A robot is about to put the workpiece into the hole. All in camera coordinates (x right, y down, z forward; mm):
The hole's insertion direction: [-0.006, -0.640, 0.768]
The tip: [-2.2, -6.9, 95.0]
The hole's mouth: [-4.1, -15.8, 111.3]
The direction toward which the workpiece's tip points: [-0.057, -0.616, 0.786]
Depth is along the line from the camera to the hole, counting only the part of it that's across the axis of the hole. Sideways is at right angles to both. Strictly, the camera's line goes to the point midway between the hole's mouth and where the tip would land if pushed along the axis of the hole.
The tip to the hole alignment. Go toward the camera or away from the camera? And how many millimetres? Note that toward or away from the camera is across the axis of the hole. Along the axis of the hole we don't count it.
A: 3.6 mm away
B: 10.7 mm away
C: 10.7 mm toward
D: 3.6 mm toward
A
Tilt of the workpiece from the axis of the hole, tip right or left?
left
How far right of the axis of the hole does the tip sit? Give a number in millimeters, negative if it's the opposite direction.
1.7
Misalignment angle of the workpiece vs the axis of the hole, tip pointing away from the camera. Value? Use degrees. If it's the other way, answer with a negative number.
2
